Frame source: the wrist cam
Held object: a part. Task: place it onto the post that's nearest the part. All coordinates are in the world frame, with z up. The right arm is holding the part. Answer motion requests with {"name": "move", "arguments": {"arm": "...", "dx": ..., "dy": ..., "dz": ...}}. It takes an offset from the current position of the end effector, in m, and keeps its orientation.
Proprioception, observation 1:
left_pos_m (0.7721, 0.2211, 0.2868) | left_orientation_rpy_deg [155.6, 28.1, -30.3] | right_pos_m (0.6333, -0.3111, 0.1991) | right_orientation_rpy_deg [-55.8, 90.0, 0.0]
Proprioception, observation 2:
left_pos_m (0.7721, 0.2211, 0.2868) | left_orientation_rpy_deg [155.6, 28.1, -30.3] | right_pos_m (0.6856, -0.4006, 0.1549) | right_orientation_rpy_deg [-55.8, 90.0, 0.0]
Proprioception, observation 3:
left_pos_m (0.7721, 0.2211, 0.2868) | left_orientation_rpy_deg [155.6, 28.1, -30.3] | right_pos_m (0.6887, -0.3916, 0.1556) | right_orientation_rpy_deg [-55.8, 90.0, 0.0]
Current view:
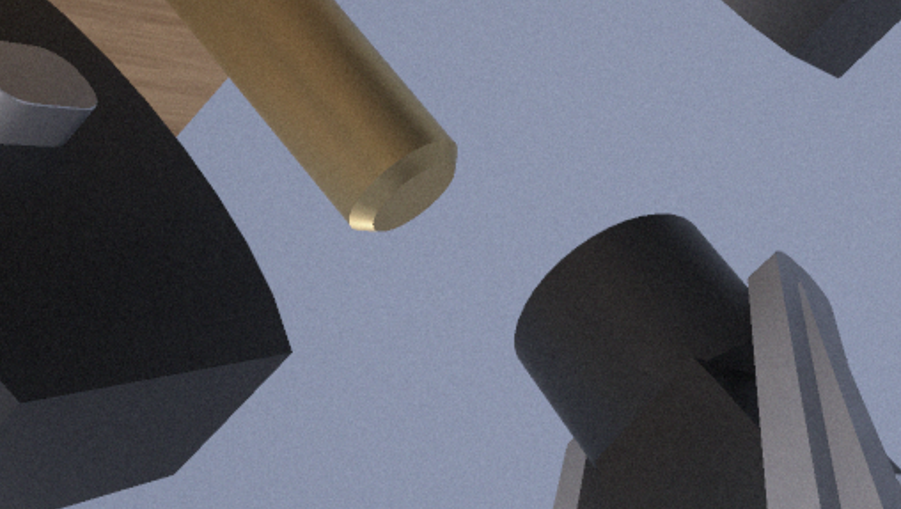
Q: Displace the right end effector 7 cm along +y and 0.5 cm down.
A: {"name": "move", "arguments": {"arm": "right", "dx": 0.0000, "dy": 0.0700, "dz": -0.0050}}
